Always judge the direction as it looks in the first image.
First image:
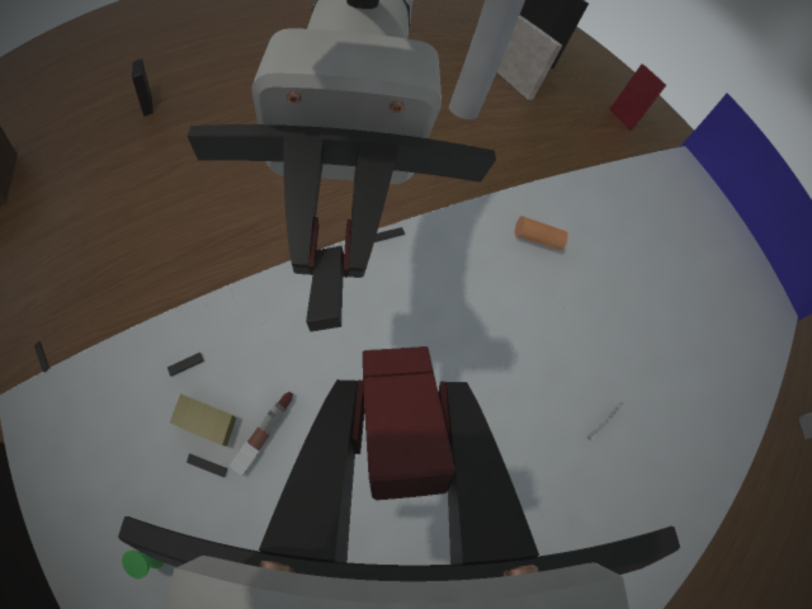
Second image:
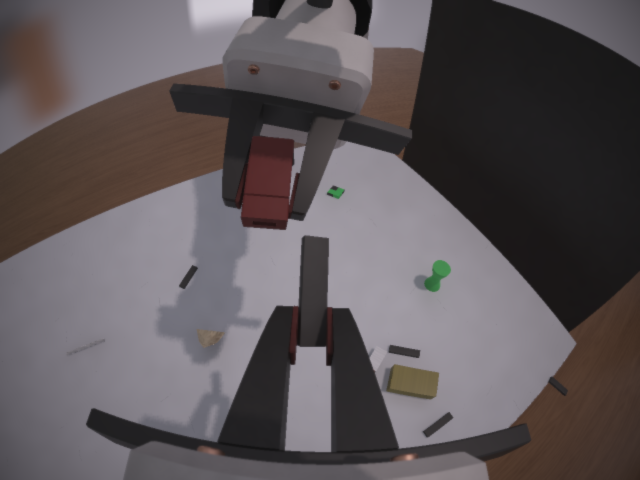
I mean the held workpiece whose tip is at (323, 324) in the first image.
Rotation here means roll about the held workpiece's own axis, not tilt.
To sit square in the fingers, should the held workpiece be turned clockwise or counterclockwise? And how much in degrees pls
16° clockwise
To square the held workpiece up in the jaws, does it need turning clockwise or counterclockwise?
clockwise
